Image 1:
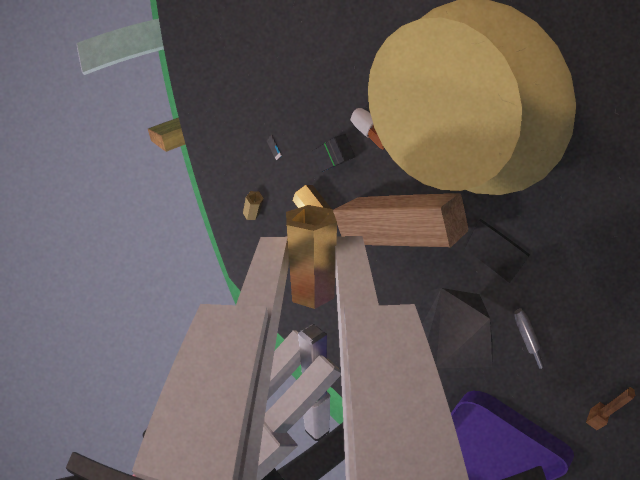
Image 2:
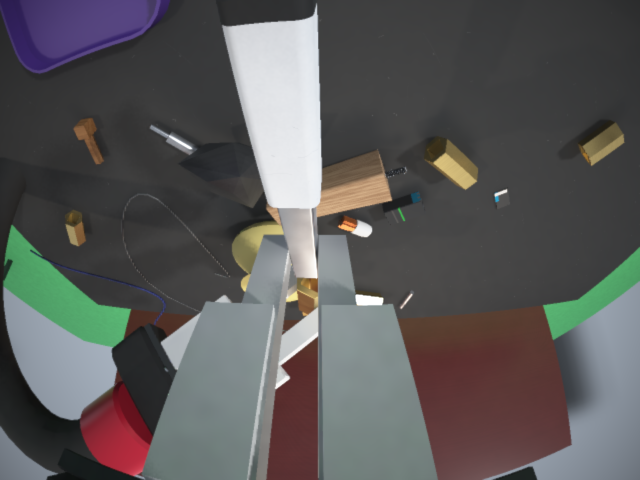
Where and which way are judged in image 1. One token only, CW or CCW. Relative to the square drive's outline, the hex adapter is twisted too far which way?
CCW

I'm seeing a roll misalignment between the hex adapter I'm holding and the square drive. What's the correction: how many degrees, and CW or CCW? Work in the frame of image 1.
25° CW

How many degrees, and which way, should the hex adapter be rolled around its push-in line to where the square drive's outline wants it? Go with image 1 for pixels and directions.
25° clockwise.

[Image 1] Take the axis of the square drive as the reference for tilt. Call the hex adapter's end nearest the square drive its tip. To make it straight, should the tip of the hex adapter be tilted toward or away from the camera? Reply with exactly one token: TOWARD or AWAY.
TOWARD

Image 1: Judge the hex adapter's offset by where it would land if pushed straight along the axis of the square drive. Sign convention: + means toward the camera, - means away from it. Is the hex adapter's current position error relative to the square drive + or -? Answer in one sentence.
The error is -.
